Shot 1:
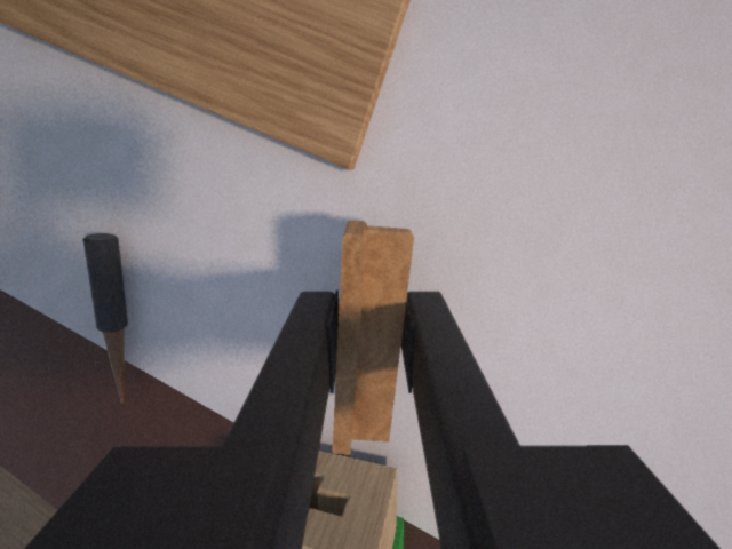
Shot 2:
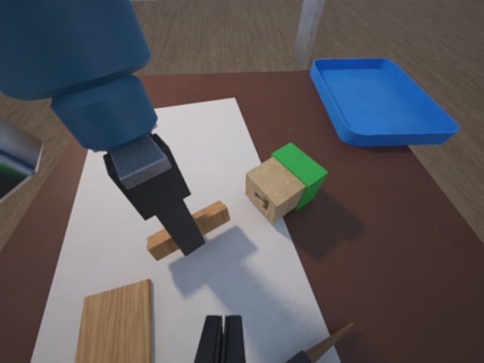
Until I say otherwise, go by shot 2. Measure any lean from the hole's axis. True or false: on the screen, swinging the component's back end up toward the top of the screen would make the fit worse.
True

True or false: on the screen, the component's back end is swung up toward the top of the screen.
True

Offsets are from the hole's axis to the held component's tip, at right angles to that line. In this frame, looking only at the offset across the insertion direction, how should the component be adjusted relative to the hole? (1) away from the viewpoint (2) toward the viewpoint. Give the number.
2

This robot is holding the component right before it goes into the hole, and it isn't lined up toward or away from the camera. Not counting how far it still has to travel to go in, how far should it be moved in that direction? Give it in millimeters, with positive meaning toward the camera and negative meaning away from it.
+9 mm

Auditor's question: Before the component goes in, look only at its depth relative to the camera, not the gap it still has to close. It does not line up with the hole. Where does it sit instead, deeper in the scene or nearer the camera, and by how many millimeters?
Deeper in the scene, 9 mm

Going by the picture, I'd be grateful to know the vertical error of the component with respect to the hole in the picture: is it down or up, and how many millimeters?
Up, 14 mm

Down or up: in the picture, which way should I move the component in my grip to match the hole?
down

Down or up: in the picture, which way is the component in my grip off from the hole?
up
